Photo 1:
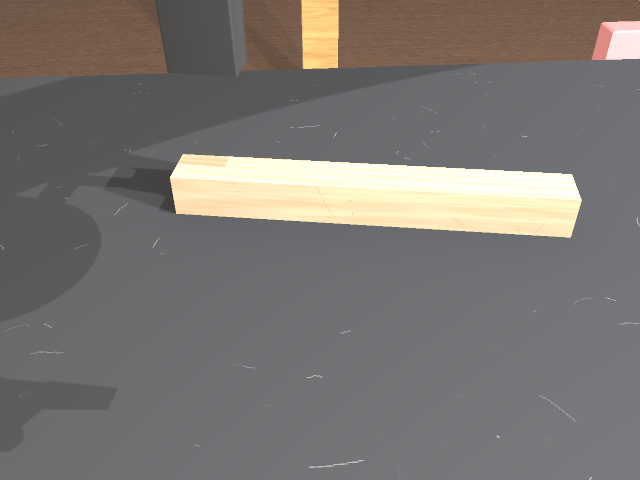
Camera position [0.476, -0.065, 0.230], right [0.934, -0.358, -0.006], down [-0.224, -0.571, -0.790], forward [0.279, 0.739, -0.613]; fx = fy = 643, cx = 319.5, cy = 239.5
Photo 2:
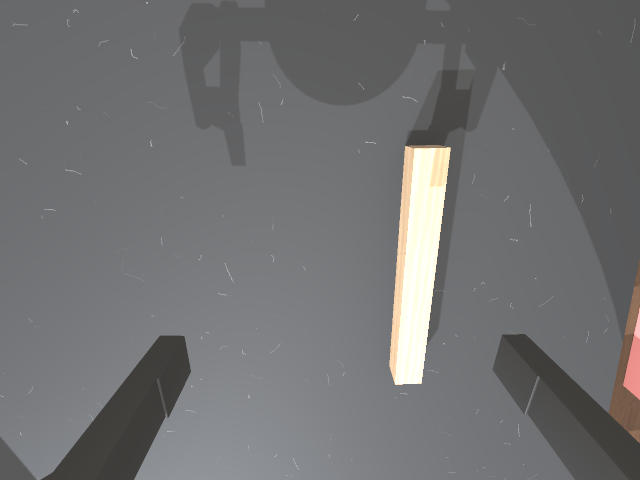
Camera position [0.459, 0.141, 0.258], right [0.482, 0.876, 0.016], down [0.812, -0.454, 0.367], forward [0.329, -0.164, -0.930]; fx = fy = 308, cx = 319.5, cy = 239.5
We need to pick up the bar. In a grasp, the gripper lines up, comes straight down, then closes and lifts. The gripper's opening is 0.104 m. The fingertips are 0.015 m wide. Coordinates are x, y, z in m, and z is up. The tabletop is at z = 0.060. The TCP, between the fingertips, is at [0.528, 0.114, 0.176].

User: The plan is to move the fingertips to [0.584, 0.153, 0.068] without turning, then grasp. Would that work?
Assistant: Yes
